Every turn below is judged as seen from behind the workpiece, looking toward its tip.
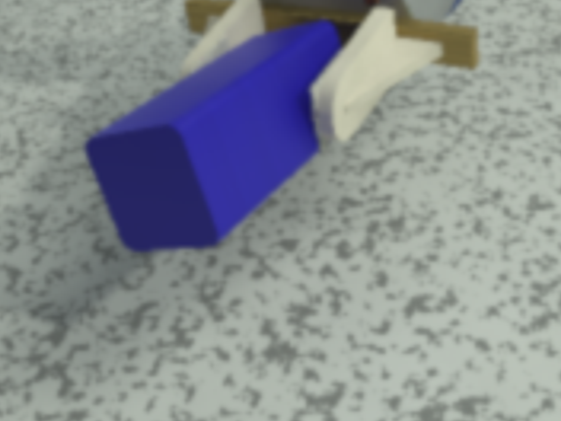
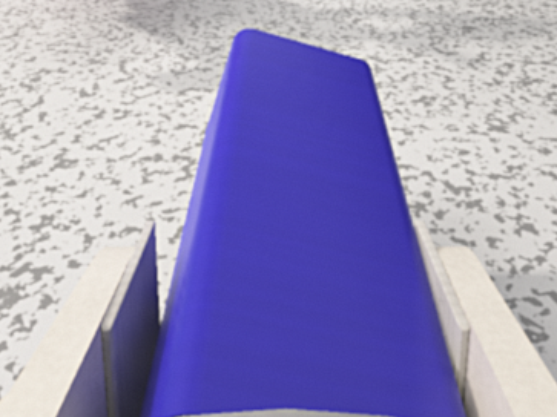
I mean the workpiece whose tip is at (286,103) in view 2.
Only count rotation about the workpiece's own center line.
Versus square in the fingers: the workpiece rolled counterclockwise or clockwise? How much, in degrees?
clockwise, 17 deg
